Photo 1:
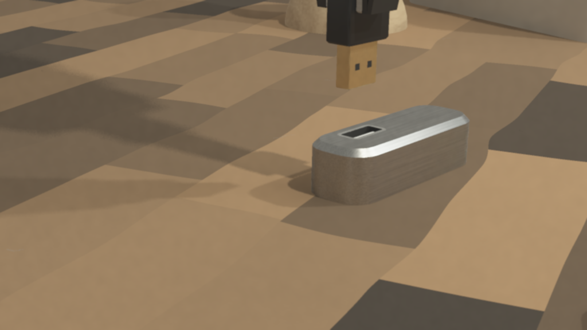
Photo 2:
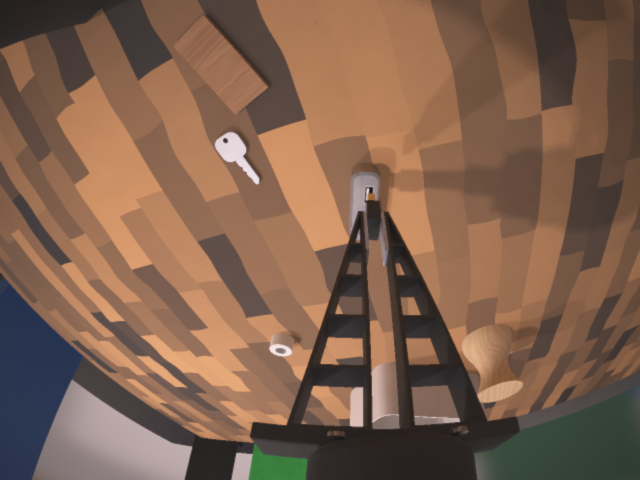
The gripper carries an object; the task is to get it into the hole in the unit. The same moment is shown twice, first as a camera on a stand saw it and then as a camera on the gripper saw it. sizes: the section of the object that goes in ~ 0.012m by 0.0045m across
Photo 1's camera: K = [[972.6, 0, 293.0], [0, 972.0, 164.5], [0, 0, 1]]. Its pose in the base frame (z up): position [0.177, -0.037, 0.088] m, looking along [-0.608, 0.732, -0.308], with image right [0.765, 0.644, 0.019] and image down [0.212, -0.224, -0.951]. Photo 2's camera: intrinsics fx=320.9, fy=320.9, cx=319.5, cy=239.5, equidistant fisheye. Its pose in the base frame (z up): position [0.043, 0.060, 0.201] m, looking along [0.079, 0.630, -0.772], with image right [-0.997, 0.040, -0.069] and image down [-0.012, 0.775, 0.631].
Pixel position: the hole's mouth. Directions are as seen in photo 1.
(361, 132)
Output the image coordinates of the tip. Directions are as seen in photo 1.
(355, 85)
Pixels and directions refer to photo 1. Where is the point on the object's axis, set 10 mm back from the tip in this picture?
(357, 48)
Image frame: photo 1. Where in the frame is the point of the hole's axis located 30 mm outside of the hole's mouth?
(366, 23)
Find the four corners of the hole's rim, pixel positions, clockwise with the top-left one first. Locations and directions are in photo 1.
(339, 134), (368, 125), (383, 129), (355, 138)
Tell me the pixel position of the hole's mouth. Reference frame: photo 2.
(368, 195)
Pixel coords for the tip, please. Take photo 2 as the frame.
(370, 201)
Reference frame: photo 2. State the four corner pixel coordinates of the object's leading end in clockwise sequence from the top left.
(367, 193), (374, 193), (373, 209), (366, 209)
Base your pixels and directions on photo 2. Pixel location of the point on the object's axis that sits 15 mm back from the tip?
(371, 214)
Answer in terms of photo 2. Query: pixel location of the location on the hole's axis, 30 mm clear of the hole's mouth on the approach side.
(371, 221)
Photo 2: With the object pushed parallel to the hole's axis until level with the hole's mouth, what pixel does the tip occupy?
(369, 190)
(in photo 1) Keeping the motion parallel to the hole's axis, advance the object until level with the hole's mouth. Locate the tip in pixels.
(353, 134)
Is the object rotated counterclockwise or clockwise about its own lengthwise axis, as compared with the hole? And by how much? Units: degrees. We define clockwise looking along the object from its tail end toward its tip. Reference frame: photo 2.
0.0°
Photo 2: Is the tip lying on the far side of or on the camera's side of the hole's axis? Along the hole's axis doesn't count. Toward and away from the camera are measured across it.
Camera's side
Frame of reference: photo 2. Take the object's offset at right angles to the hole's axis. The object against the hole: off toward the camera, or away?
toward the camera
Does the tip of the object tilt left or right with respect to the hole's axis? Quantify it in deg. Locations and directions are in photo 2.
0.0°
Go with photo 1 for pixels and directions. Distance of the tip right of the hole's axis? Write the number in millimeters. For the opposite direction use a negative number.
-2.1
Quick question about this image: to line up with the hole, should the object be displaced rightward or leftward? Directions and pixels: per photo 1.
It should be displaced rightward.
